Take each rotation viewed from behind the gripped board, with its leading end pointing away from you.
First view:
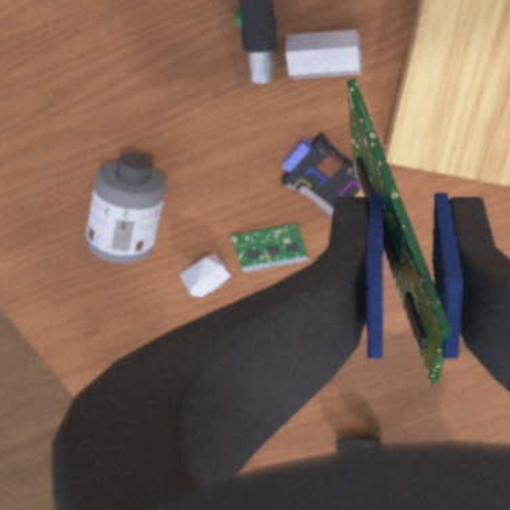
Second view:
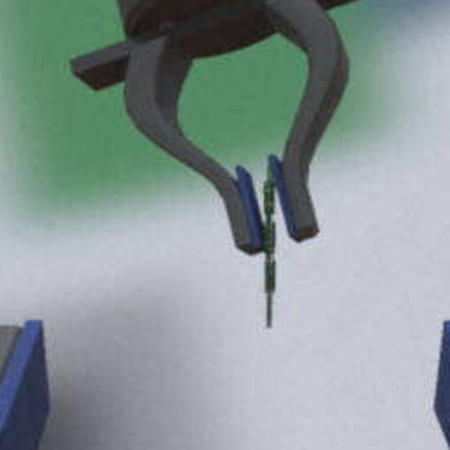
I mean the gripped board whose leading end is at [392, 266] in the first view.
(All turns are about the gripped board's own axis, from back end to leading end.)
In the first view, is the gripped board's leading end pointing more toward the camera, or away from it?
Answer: Away
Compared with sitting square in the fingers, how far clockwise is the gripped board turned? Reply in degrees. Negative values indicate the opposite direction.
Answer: -18
